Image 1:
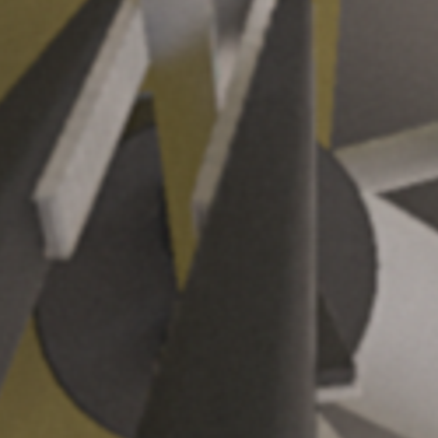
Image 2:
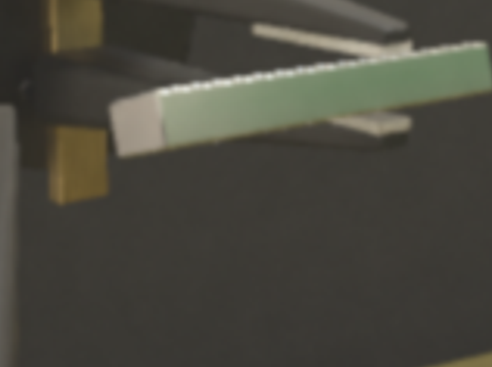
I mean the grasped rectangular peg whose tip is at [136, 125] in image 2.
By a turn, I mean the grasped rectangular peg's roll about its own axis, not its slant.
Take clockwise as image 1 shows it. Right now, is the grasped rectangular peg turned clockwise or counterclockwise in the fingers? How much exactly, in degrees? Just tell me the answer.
clockwise, 17°

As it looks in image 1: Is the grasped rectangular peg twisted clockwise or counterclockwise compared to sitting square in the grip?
clockwise

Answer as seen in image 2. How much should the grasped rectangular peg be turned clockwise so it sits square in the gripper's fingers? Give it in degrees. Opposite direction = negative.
17

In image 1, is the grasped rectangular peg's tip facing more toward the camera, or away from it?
away

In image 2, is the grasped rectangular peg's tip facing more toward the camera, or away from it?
toward
